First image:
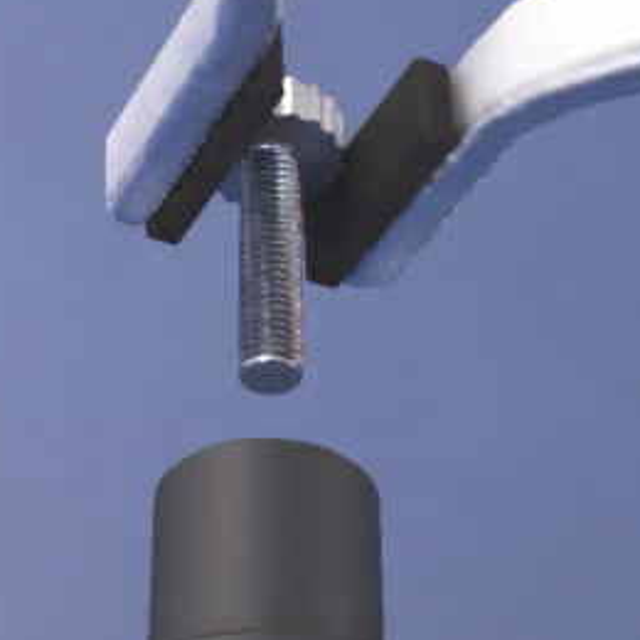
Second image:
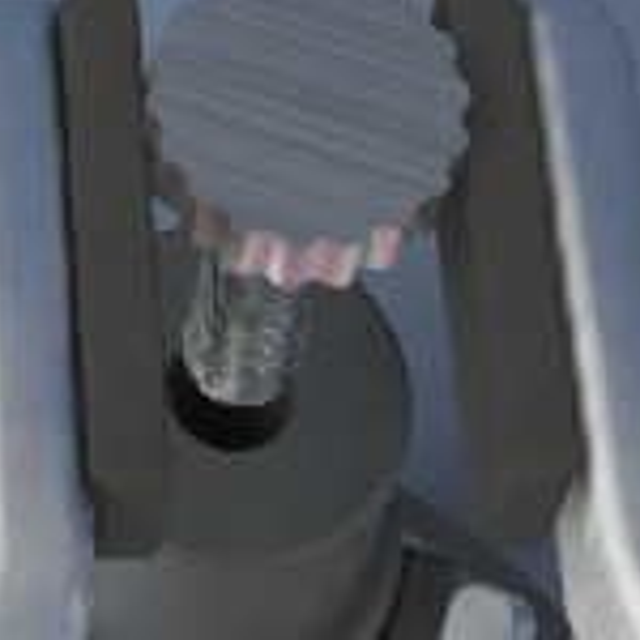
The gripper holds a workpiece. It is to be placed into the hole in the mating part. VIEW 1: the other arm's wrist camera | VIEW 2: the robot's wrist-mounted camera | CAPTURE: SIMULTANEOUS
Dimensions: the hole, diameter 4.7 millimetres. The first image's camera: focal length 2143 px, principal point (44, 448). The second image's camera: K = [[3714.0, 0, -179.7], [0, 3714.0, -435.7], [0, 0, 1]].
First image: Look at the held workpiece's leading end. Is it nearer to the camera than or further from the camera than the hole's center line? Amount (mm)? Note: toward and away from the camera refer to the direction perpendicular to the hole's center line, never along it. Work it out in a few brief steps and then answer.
The first image: tip at (270, 377), hole at (266, 497)
The second image: tip at (240, 352), hole at (230, 389)
Let g be the gap along the axis, d the offset away from the first image's camera, and s the offset to the right in the first image
s ≈ 0.2 mm
In the first image it looks 7.2 mm out along the axis: 0.84 g - 0.55 d = 7.2
In the second image it looks 1.3 mm out along the axis: 0.37 g + 0.92 d - 0.12 s = 1.3
Solving: g = 7.5 mm, d = -1.6 mm
=> Nearer, 1.6 mm
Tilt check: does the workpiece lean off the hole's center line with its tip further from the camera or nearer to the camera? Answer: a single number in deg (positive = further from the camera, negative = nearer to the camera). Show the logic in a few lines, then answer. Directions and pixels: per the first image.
Tip at (270, 377)
20 mm back along its center line: (270, 131)
If it were straight, that would be at (270, 131)
The difference has a component of 0.0 px nearer to the camera
At about 10.47 px/mm, that's 0.0 / 10.47 = 0.0 mm
Its back end leans asin(0.0 / 20) = 0° that way
=> 0
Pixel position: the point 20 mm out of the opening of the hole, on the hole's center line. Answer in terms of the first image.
(267, 236)
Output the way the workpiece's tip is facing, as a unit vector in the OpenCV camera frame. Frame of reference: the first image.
[-0.06, 0.83, -0.56]
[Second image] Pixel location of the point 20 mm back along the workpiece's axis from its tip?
(307, 101)
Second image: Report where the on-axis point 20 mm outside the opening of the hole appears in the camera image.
(292, 159)
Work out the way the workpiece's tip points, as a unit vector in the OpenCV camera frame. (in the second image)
[0.00, 0.55, 0.84]
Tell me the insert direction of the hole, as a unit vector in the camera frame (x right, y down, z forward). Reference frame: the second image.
[-0.01, 0.55, 0.84]
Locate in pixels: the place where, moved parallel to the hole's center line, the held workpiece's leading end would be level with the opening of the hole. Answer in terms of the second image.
(219, 431)
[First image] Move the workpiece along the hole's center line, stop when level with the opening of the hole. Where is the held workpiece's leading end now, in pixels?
(269, 482)
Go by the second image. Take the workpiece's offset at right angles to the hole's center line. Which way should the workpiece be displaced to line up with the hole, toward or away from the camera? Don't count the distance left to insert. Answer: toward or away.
away
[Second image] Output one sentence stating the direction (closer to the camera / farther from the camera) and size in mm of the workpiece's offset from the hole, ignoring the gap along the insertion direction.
The workpiece is 1.6 mm closer to the camera.
